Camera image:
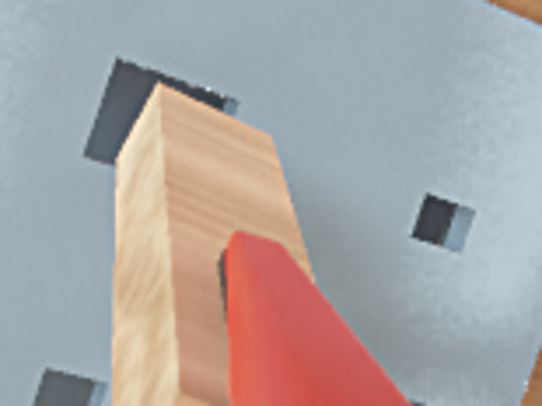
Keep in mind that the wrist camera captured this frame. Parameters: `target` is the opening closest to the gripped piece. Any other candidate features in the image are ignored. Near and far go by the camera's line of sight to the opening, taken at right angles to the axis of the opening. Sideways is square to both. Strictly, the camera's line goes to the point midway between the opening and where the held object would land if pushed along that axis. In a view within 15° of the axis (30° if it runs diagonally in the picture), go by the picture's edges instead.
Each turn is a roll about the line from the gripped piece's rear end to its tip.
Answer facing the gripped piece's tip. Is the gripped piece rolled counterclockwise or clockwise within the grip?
Counterclockwise
